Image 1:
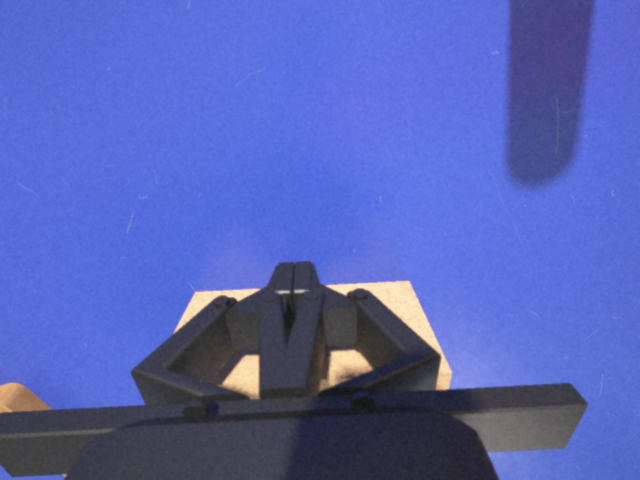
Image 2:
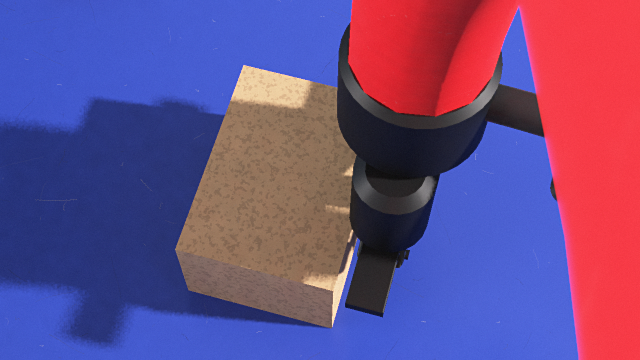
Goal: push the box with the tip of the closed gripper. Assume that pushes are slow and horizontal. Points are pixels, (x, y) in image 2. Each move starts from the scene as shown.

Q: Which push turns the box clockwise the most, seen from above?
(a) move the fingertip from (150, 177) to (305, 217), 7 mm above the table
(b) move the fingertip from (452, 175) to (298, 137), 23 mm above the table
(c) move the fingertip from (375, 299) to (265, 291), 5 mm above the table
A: (c)

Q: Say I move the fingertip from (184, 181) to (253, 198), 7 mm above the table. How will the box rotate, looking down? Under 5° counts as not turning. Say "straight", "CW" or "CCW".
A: straight

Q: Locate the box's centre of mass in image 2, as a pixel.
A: (287, 196)

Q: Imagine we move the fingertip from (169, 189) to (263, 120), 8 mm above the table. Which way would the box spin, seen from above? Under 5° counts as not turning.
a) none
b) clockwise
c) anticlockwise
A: b

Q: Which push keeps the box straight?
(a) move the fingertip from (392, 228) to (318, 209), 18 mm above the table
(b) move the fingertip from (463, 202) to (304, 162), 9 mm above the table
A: (a)
